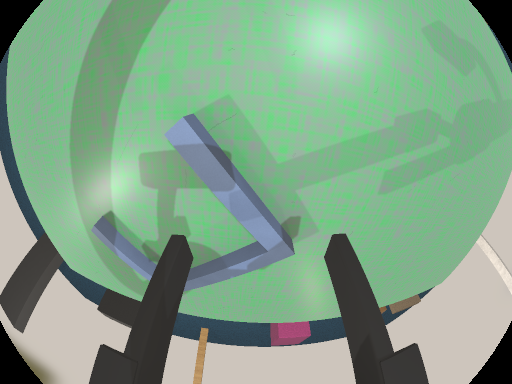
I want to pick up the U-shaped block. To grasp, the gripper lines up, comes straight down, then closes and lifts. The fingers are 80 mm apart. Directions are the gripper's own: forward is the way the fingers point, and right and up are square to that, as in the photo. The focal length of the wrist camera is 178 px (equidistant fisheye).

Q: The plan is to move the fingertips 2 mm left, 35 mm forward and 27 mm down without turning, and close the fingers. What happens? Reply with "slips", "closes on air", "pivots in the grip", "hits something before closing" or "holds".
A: holds

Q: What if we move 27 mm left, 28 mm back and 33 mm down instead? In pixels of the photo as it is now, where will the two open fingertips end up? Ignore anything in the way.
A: (157, 305) and (281, 316)

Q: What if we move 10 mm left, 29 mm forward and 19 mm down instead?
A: (194, 235) and (298, 236)

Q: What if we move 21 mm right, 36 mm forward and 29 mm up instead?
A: (228, 174) and (347, 175)

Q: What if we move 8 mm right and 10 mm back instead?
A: (197, 262) and (344, 259)

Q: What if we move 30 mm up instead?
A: (175, 206) and (340, 205)

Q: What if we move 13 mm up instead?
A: (184, 231) and (333, 231)
